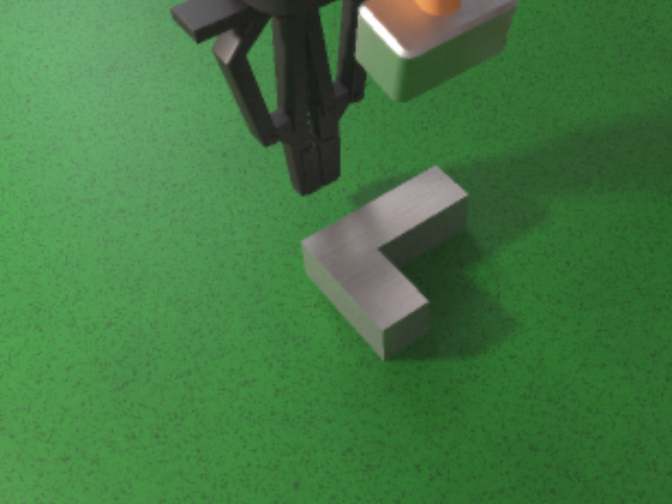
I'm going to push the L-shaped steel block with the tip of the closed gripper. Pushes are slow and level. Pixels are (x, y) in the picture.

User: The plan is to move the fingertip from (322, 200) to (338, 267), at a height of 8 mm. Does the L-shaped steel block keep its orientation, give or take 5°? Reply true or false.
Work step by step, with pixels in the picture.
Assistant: In the picture, it goes mostly down.
The center of mass is at (385, 255). Projected to the push's height, it's at (385, 260).
The push's line passes left of the center of mass.
Pushing down, left of the center of mass, turns it counterclockwise.
Answer: false
